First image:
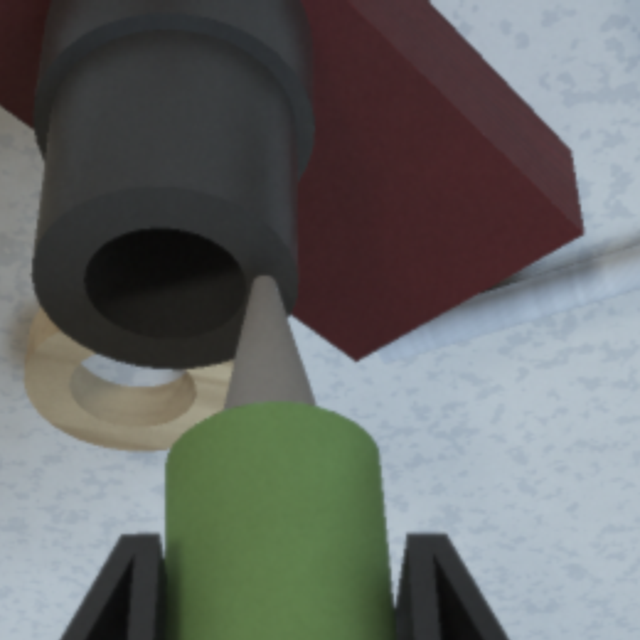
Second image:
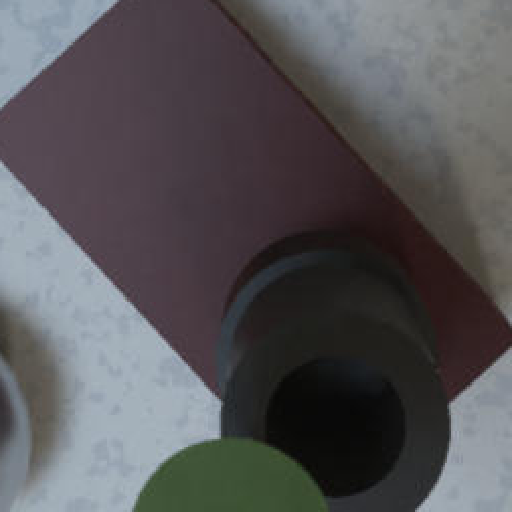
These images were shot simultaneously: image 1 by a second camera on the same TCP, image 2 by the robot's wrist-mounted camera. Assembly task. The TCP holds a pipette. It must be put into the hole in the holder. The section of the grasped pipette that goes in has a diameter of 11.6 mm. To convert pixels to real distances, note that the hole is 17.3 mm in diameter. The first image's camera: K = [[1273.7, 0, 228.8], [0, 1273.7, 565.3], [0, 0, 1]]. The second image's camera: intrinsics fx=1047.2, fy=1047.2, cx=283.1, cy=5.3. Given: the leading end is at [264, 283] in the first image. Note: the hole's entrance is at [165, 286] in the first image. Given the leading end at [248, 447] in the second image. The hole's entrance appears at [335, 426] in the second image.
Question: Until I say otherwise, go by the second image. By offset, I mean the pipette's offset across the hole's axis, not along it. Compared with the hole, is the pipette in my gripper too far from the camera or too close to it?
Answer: It's too far from the camera.
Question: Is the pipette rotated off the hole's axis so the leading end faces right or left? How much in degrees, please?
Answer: right, 2 degrees
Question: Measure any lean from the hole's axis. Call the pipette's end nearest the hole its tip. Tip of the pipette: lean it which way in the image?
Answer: Left
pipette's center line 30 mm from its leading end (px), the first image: [275, 530]
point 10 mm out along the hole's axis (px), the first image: [160, 360]
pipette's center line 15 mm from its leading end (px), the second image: [237, 504]
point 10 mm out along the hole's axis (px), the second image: [339, 462]
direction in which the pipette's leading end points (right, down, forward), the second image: [0.04, 0.01, 1.00]
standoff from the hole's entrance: 1 mm
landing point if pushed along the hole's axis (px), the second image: [248, 442]
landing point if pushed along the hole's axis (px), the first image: [264, 273]
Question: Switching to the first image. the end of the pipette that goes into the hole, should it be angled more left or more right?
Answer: right
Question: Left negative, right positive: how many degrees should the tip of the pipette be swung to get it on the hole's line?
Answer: 2°
